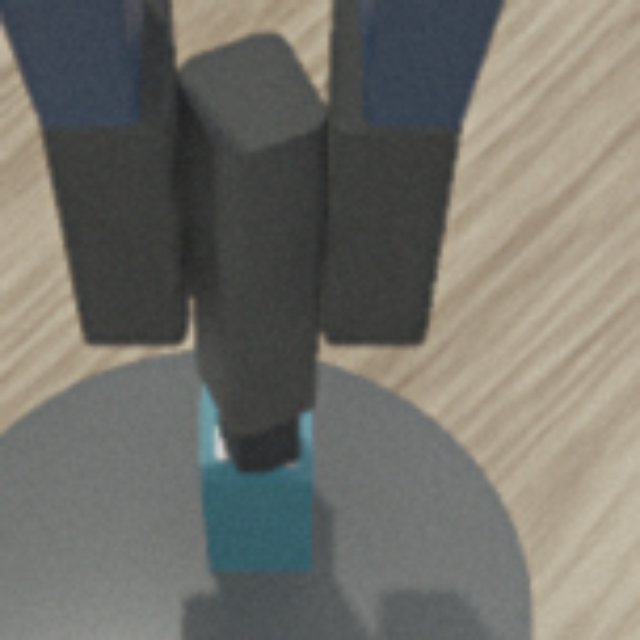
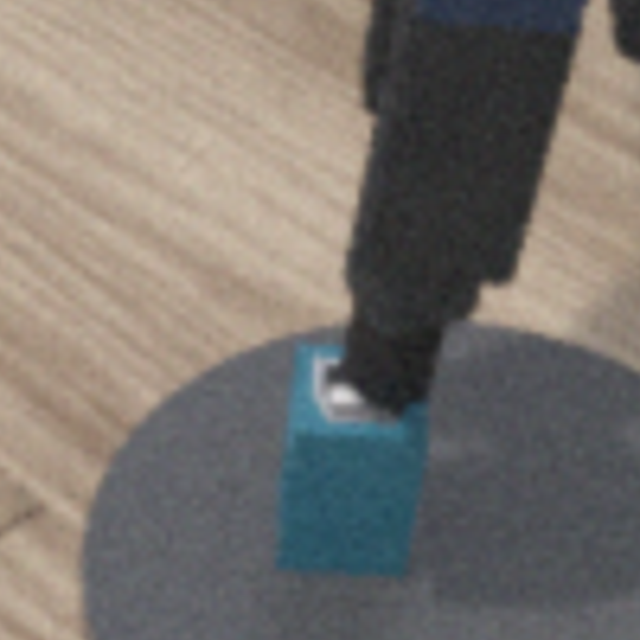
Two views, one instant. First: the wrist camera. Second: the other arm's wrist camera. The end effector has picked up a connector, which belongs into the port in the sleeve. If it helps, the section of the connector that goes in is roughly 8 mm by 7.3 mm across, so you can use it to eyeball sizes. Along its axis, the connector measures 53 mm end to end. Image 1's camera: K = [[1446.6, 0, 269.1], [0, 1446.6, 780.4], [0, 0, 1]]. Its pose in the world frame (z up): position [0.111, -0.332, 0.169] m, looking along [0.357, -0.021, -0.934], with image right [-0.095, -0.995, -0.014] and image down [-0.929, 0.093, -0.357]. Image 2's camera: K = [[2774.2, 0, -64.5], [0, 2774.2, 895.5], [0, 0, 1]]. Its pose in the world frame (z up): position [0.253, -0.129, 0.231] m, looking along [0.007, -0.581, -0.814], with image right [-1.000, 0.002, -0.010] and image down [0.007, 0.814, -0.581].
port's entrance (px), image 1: (256, 431)
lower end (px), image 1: (257, 444)
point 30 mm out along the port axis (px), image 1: (249, 252)
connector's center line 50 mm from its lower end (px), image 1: (252, 122)
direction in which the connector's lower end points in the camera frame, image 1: [0.00, 0.31, 0.95]
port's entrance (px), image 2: (362, 391)
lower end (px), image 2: (388, 384)
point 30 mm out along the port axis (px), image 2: (399, 161)
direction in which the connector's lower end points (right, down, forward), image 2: [-0.04, 0.59, 0.81]
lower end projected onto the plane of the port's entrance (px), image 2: (386, 391)
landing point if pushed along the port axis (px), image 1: (257, 449)
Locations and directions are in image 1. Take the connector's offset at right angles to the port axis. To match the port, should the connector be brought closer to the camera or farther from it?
Farther
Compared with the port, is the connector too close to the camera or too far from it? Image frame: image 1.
Too close
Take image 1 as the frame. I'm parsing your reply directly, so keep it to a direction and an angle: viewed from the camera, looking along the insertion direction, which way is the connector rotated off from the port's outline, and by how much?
counterclockwise 25°
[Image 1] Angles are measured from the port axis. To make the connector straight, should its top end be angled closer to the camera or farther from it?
It should be angled farther from the camera.
